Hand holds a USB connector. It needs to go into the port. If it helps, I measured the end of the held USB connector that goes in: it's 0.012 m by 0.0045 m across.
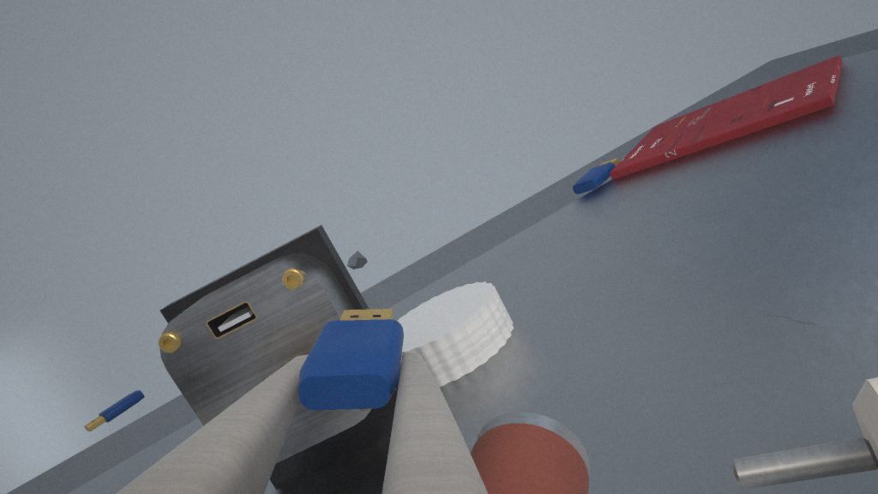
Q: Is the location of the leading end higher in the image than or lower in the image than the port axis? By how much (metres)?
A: 0.0047 m higher

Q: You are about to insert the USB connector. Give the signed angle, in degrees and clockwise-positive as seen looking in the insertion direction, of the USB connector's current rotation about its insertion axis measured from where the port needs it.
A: +26°

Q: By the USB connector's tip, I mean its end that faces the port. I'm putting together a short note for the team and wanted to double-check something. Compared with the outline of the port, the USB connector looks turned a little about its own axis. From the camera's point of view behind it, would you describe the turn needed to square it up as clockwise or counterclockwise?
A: Counterclockwise

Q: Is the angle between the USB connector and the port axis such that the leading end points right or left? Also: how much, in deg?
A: 0 degrees
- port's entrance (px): (231, 320)
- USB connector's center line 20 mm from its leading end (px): (358, 347)
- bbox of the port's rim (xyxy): [206, 301, 256, 338]
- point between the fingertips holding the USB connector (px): (359, 360)
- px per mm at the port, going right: 3.7
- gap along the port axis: 0.0126 m
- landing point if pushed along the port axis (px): (373, 302)
